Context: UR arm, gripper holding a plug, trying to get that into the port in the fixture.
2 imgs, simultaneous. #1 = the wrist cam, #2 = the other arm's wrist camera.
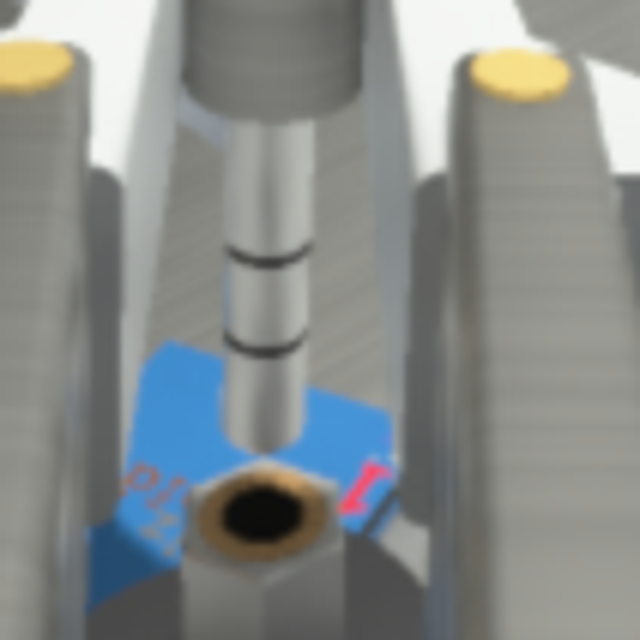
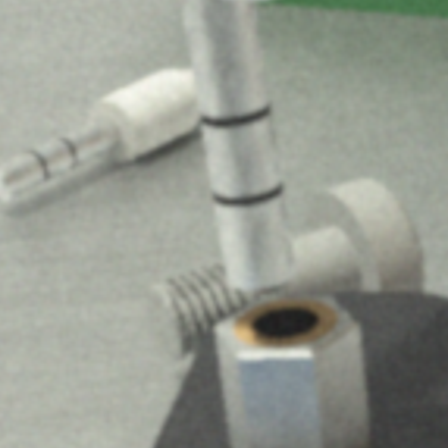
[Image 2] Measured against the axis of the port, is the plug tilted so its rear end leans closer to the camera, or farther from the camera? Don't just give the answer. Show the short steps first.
If it were straight, the plug would be seen about 64° from end-on
It's seen about 67° from end-on
Its rear end leans 67 - 64 = 3° farther from the camera, so its tip points closer to the camera
=> Farther
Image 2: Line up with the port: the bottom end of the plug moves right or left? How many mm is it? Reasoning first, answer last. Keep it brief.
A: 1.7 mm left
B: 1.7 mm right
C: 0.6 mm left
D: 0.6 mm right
Tip at [262, 284], port at [285, 323]
Gap along the axis ≈ 5.1 mm
Pushed straight in, it lands at [269, 333]
Its miss has a component of 17.9 px left
Scale that way ≈ 10.67 px/mm
Offset = 17.9 / 10.67 = 1.7 mm
=> B
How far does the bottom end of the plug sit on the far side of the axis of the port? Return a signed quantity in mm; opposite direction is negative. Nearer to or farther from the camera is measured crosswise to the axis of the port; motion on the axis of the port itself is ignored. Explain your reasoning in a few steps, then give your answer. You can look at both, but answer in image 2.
Image 2: tip at [262, 284], port at [285, 323]
Image 1: tip at [261, 435], port at [262, 514]
Let g be the gap along the axis, d the offset away from image 2's camera, and s the offset to the right in image 2
s ≈ -1.7 mm
In image 2 it looks 3.7 mm out along the axis: 0.89 g + 0.45 d = 3.7
In image 1 it looks 5.4 mm out along the axis: 0.78 g - 0.47 d - 0.42 s = 5.4
Solving: g = 5.0 mm, d = -1.7 mm
=> -1.7
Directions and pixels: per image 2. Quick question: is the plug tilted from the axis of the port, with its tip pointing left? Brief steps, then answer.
Tip at [262, 284]
20 mm back along its center line: [230, 78]
If it were straight, that would be at [237, 80]
The difference has a component of 6.6 px left
At about 11.33 px/mm, that's 6.6 / 11.33 = 0.6 mm
Its rear end leans asin(0.6 / 20) = 2° that way, so its tip points right
=> No
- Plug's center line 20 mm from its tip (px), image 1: [268, 202]
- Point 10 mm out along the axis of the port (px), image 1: [259, 399]
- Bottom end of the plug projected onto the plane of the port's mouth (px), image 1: [263, 492]
